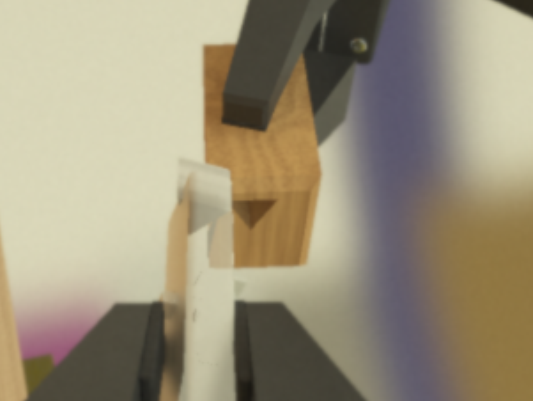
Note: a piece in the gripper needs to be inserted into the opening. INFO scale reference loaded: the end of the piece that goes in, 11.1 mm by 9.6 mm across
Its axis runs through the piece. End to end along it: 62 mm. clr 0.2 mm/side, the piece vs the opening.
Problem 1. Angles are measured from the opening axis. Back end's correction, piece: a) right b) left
a
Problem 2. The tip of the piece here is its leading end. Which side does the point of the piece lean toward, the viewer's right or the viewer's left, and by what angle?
The viewer's right, 2°
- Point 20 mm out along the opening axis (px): (258, 281)
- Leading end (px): (199, 173)
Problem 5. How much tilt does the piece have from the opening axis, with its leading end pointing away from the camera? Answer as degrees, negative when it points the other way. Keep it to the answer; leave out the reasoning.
3
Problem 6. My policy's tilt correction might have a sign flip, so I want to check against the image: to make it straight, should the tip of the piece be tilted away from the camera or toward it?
The tip should be tilted toward the camera.
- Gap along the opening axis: 3 mm
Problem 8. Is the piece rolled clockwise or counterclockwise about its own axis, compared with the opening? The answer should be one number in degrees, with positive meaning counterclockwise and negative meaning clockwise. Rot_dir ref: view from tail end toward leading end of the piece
-20
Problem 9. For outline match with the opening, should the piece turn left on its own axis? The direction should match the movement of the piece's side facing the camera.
Yes
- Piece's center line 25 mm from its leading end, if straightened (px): (202, 269)
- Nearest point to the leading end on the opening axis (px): (252, 219)
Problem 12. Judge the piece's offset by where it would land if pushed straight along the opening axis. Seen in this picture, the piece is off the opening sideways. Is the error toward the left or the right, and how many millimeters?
Toward the left, 11 mm
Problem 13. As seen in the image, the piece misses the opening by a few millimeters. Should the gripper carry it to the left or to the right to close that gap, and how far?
To the right, 11 mm
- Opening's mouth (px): (251, 210)
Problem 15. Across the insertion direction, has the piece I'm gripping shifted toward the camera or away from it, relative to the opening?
It has shifted toward the camera.
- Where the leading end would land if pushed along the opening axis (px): (198, 164)
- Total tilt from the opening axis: 3 degrees
